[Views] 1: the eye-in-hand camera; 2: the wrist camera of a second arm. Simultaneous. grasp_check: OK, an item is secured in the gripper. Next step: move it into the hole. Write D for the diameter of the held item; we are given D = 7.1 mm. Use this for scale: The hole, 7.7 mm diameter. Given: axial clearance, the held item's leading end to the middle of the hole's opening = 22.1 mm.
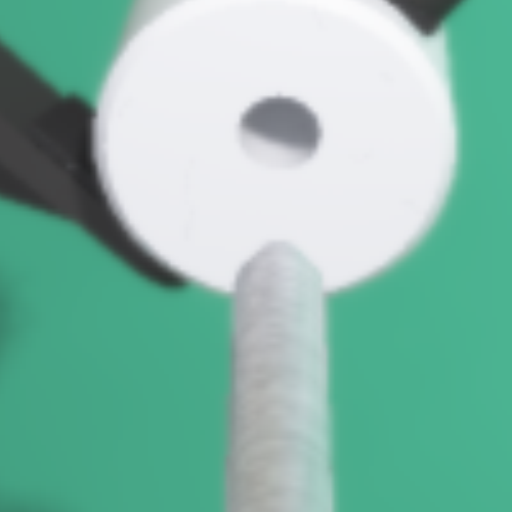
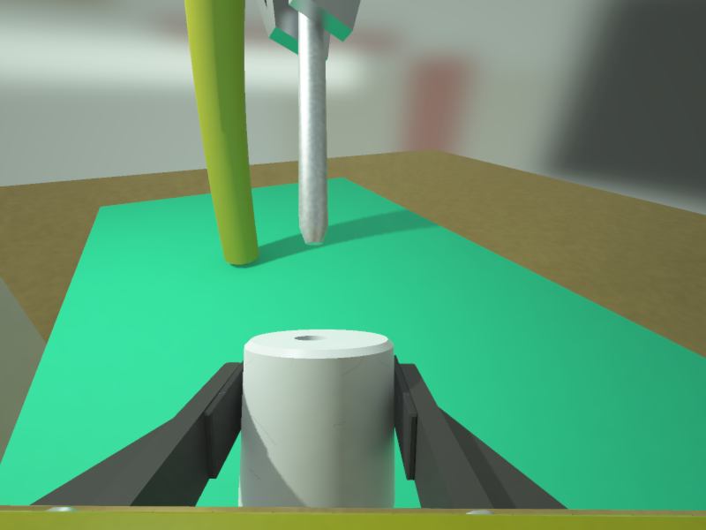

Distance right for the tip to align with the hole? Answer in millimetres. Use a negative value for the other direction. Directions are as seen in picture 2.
-0.3
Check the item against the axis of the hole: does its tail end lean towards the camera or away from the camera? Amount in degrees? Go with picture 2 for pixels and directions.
2° away
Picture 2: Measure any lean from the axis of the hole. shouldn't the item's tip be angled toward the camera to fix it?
no
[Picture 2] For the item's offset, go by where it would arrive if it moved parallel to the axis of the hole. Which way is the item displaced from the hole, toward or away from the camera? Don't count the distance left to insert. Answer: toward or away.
away
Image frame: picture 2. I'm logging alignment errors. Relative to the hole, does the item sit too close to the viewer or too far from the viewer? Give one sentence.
It sits too far from the viewer.
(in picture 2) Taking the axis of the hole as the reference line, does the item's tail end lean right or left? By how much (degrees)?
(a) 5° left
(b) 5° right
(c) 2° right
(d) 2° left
d
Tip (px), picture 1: [278, 261]
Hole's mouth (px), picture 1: [279, 133]
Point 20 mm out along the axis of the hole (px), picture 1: [268, 238]
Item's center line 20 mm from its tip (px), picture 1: [278, 401]
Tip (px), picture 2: [313, 243]
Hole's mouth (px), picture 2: [311, 337]
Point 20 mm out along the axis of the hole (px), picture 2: [312, 251]
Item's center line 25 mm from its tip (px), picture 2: [312, 145]
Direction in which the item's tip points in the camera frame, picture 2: [0.02, 0.99, -0.13]
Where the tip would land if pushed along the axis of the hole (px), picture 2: [312, 337]
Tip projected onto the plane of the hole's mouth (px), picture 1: [289, 143]
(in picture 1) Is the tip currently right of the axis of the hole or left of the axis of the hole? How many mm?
1.0 mm right
